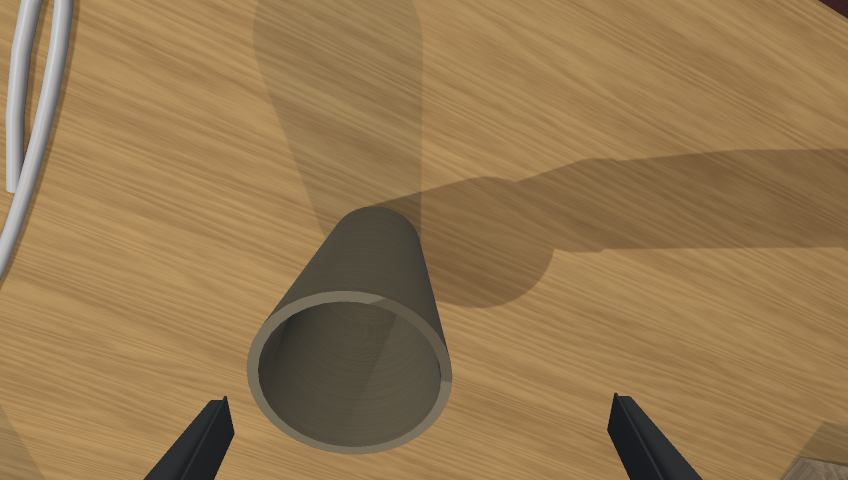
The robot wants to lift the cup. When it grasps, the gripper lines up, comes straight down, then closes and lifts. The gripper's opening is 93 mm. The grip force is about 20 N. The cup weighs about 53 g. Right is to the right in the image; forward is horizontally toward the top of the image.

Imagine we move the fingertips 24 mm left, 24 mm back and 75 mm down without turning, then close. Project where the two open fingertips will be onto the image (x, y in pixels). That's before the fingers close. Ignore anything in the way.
(246, 325) and (475, 323)

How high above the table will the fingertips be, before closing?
50 mm

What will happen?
It's held firmly, and lifts cleanly.
